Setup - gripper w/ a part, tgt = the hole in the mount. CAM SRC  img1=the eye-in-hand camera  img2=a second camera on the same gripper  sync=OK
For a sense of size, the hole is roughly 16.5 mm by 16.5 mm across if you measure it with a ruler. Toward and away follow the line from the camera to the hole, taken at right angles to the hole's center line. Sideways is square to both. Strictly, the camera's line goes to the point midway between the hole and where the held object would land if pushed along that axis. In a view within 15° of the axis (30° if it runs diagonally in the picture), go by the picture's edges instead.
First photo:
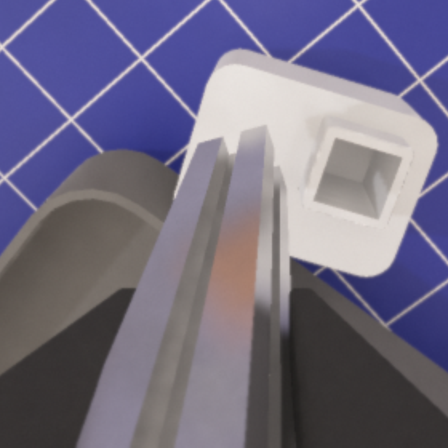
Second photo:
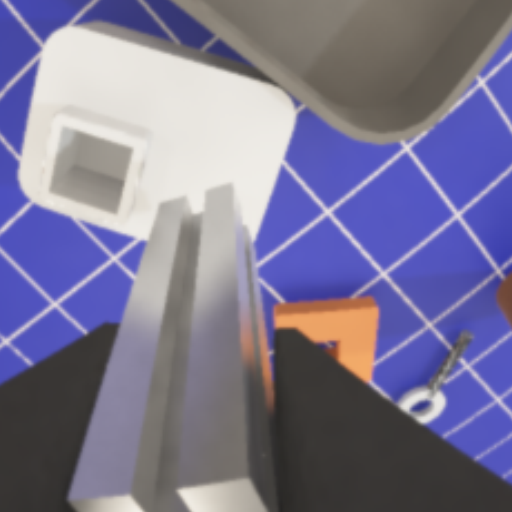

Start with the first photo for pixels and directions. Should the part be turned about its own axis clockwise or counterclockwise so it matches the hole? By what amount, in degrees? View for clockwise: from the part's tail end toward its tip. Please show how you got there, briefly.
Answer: Across its tip, its midline runs from (209, 174) to (276, 156)
Matched to the hole, that would run from (208, 155) to (276, 176)
So it's rolled about 34° counterclockwise
=> clockwise, 34°

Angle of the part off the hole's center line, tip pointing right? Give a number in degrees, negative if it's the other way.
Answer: 2

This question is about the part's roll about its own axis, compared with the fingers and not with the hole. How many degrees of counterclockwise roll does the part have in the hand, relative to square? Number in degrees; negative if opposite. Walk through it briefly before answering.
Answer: Across its tip, its midline runs from (209, 174) to (276, 156)
Square in the fingers, that would run from (207, 165) to (278, 166)
So it's rolled about 17° counterclockwise
=> 17

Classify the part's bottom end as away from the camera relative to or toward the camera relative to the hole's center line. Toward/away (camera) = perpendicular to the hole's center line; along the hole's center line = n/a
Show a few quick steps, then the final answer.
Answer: The first photo: tip at (242, 165), hole at (357, 179)
The second photo: tip at (208, 226), hole at (89, 171)
Let g be the gap along the axis, d the offset away from the first photo's camera, and s the offset to the right in the first photo
s ≈ -24.5 mm
In the first photo it looks -11.1 mm out along the axis: 0.45 g + 0.87 d + 0.21 s = -11.1
In the second photo it looks -6.0 mm out along the axis: 0.43 g - 0.56 d + 0.71 s = -6.0
Solving: g = 10.5 mm, d = -12.3 mm
=> toward

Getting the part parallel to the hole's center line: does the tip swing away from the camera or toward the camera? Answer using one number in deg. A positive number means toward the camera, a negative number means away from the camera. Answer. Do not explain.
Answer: -2
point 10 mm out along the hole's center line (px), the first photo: (366, 199)
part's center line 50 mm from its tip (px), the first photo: (208, 369)
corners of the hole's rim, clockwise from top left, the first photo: (335, 137), (402, 157), (378, 220), (312, 200)
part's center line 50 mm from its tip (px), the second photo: (196, 397)
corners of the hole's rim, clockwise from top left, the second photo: (62, 125), (134, 147), (117, 215), (48, 192)
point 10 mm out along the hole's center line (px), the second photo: (76, 187)
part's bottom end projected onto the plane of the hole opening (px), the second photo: (210, 205)
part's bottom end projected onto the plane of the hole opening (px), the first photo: (244, 148)

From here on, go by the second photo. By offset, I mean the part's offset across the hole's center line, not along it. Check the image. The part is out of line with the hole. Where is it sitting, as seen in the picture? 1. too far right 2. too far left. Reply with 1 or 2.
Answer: 1

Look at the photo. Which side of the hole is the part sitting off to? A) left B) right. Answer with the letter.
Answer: B
